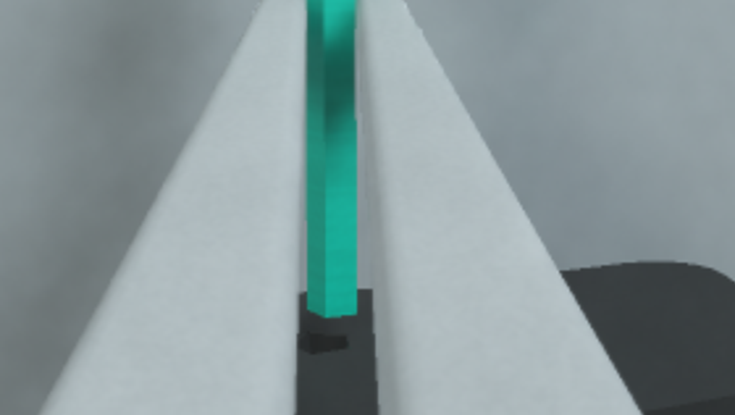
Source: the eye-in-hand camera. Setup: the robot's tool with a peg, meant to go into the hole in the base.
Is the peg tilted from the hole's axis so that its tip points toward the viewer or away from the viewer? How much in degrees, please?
Toward, 0.2°
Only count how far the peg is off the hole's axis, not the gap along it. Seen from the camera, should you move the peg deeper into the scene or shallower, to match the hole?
Shallower
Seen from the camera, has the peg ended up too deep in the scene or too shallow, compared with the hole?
Too deep
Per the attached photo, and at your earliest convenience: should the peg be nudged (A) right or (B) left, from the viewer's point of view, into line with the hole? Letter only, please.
B
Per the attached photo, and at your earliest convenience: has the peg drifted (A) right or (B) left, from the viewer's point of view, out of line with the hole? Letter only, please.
A
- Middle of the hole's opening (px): (320, 342)
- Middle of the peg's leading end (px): (334, 308)
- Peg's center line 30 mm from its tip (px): (333, 89)
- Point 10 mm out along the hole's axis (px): (318, 271)
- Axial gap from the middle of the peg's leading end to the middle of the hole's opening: 3 mm
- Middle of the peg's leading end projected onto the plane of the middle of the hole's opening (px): (335, 332)
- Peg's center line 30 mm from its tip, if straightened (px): (326, 90)
